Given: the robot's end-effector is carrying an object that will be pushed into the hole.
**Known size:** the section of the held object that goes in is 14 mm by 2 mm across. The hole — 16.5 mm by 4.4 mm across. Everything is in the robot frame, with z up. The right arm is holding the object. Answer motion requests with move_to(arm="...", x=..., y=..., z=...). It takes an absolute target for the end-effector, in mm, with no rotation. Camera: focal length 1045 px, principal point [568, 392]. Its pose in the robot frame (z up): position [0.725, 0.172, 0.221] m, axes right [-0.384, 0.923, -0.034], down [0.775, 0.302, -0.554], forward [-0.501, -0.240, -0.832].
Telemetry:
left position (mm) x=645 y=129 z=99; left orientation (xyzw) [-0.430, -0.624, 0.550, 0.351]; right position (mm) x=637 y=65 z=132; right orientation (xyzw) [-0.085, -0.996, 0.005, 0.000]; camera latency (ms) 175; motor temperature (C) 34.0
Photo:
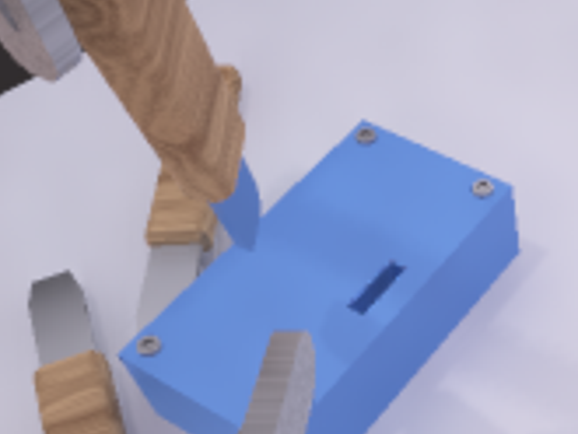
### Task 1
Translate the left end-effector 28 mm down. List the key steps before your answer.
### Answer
Now at x=645 y=129 z=99
Move by x=0 y=0 z=-28
x: 645 + 0 = 645
y: 129 + 0 = 129
z: 99 - 28 = 71
Answer: move_to(arm="left", x=645, y=129, z=71)
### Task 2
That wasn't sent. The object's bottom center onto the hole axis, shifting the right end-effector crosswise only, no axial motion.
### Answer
move_to(arm="right", x=622, y=80, z=132)
